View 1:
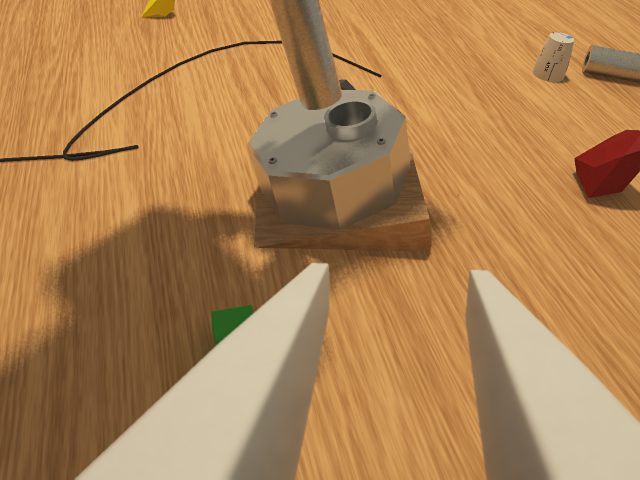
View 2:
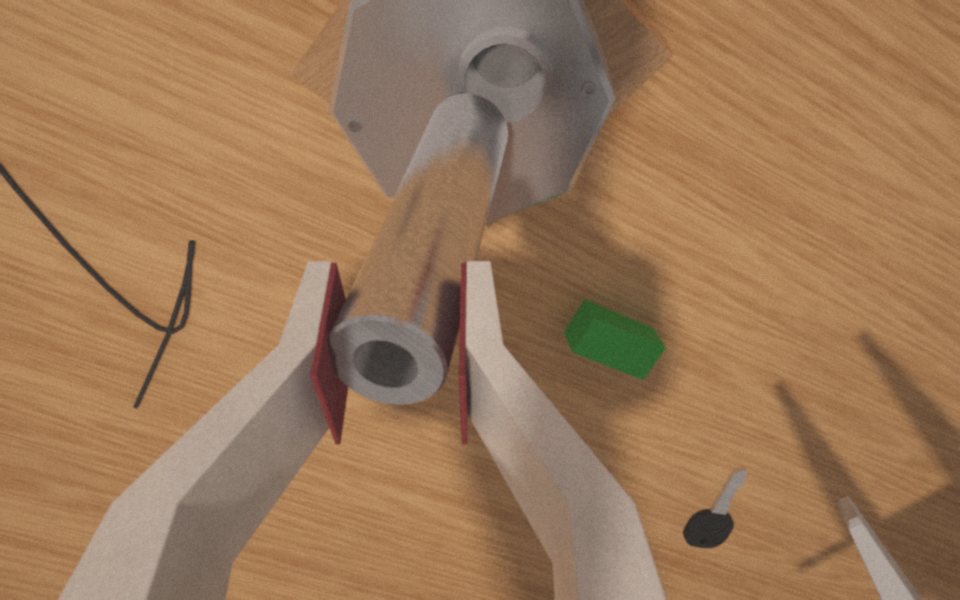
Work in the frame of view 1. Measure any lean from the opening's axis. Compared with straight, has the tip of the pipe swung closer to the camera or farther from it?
closer
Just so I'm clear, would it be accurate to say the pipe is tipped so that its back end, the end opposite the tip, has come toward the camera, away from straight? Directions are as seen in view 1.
No
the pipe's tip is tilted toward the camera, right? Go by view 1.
yes
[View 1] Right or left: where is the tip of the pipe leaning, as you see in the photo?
right
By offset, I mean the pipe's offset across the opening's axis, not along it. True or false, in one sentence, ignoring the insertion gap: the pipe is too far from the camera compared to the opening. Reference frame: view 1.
True, it is too far from the camera.
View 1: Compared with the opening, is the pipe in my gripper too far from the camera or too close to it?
It's too far from the camera.
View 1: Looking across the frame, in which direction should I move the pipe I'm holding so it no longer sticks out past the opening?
To the right.
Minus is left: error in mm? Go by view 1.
-13 mm
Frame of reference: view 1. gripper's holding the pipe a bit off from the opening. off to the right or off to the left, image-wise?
to the left
